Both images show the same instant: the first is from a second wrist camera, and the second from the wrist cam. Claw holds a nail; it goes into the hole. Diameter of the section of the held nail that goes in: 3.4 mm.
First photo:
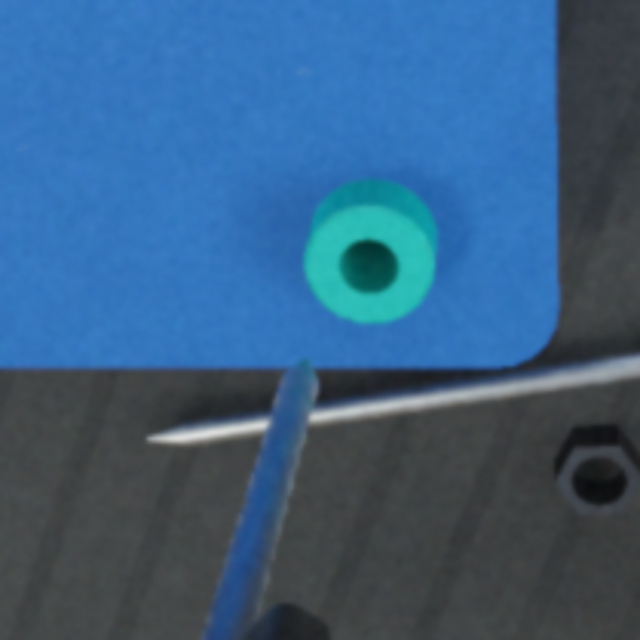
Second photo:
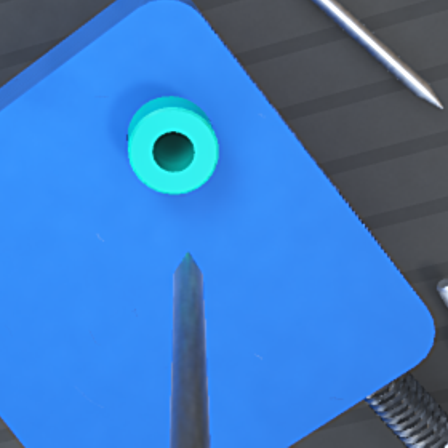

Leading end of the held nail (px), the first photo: (306, 360)
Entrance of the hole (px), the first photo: (369, 266)
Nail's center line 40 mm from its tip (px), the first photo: (237, 600)
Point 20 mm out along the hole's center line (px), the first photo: (353, 370)
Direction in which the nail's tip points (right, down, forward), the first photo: [0.07, -0.16, 0.98]
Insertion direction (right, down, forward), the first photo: [0.05, -0.27, 0.96]
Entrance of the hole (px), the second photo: (173, 151)
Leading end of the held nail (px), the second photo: (188, 253)
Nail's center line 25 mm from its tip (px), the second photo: (189, 402)
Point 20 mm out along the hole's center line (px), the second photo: (185, 205)
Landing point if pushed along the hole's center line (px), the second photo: (174, 183)
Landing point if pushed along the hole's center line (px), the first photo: (329, 242)
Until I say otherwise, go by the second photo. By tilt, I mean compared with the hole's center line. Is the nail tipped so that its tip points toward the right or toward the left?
Its tip points toward the right.
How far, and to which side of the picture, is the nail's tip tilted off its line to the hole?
6° to the right
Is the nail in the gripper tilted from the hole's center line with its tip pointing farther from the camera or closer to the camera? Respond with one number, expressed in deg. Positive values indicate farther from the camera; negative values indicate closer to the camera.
-3
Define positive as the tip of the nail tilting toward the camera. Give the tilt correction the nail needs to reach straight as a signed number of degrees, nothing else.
-3
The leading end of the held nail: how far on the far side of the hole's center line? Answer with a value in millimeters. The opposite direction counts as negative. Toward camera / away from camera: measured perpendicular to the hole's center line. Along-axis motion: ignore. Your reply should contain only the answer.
5
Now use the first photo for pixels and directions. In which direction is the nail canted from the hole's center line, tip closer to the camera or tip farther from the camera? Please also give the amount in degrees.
Farther, 6°
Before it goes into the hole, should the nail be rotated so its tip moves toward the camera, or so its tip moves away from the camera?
It should be rotated so its tip moves toward the camera.
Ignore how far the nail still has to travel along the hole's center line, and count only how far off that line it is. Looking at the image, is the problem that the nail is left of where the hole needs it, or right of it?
It's left of it.
